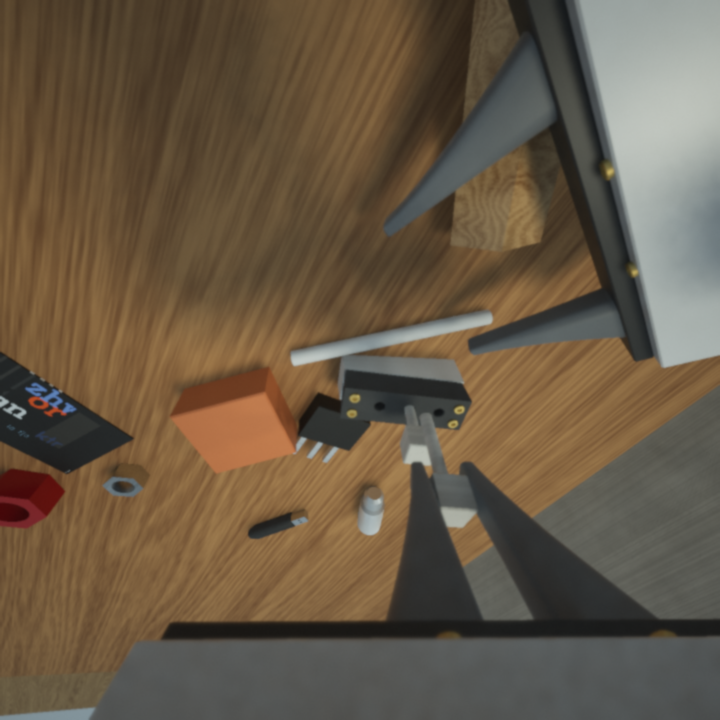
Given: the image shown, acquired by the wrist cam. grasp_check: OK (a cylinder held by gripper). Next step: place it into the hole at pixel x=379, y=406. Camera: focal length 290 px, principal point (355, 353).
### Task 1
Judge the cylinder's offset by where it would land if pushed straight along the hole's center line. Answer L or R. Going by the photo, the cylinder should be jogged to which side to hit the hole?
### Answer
L

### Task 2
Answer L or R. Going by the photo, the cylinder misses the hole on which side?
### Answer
R

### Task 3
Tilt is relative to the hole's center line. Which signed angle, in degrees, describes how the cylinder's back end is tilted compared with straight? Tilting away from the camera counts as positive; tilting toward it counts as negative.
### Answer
+6°

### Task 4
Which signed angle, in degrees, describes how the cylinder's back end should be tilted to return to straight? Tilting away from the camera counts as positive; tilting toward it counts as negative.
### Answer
-6°

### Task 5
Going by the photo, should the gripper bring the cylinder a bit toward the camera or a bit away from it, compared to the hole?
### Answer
A bit away from the camera, 7 mm.

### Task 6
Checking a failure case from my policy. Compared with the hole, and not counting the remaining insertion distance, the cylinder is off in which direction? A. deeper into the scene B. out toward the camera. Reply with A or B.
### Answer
B
